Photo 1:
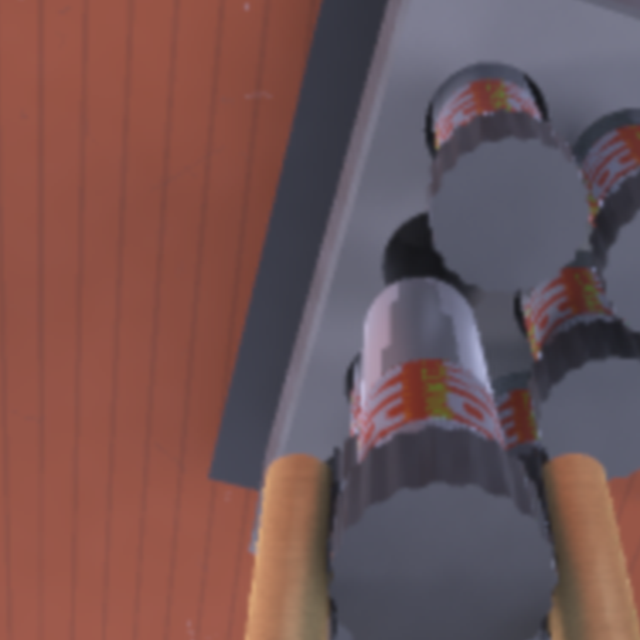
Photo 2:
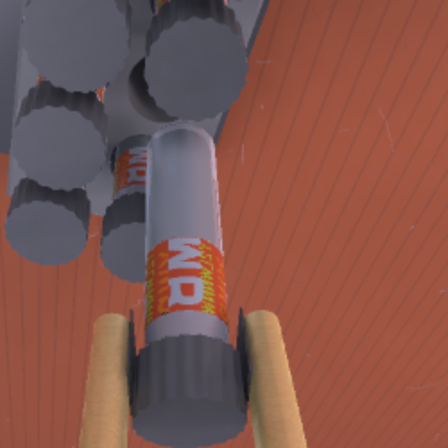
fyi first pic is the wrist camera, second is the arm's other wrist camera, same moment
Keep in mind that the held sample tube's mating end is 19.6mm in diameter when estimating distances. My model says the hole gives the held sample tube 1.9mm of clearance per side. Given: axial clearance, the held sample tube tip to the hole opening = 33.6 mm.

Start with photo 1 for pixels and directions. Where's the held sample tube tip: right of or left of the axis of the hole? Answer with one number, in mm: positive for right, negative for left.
-4.6
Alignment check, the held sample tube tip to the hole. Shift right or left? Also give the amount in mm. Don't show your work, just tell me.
Right, 4.6 mm
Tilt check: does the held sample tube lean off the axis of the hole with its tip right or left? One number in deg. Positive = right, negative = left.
-0.9
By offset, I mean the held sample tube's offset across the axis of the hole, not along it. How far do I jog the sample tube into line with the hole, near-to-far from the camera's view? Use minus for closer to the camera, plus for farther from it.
+2.1 mm
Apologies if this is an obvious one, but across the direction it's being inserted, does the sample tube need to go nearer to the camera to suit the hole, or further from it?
further
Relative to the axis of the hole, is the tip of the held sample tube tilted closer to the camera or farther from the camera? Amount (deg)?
Farther, 7.4°
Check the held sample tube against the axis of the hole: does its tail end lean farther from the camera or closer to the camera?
Closer
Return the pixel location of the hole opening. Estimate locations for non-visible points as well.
[439, 266]
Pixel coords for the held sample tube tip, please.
[419, 330]
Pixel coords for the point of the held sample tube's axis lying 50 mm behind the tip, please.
[429, 443]
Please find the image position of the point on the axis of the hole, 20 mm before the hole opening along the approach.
[443, 307]
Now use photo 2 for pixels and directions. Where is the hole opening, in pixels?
[163, 89]
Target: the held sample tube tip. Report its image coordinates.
[180, 149]
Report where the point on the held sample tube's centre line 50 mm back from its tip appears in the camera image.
[184, 284]
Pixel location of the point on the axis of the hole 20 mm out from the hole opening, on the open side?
[163, 120]
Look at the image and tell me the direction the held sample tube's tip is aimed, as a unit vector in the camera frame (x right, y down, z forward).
[0.00, -0.85, 0.53]
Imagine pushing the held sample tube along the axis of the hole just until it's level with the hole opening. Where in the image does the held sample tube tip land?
[178, 93]
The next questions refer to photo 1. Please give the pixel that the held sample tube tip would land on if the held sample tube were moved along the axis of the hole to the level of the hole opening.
[415, 258]
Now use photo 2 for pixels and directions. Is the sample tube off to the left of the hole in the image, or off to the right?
It's off to the right.
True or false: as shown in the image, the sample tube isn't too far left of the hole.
True
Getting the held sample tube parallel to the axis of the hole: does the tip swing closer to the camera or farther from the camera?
Farther
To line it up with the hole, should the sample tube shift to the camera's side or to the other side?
the camera's side
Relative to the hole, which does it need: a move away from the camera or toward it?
toward
